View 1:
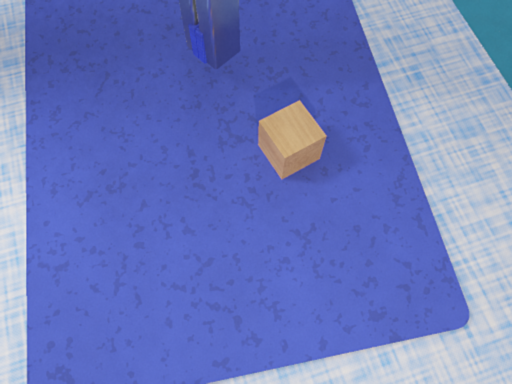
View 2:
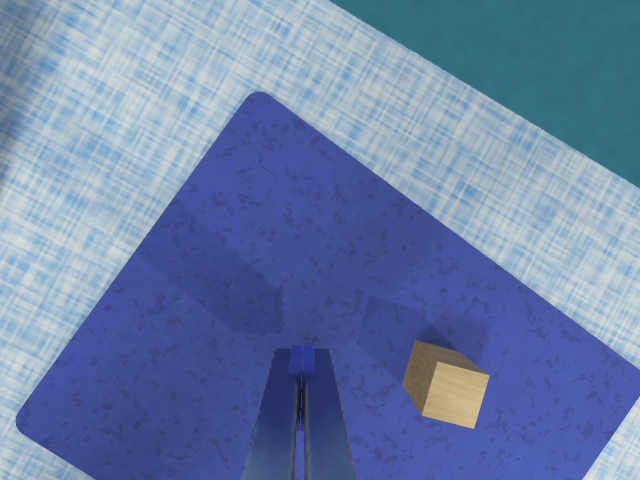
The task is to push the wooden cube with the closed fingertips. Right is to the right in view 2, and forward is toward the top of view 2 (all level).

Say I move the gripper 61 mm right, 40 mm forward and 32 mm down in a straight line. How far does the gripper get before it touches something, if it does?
About 58 mm
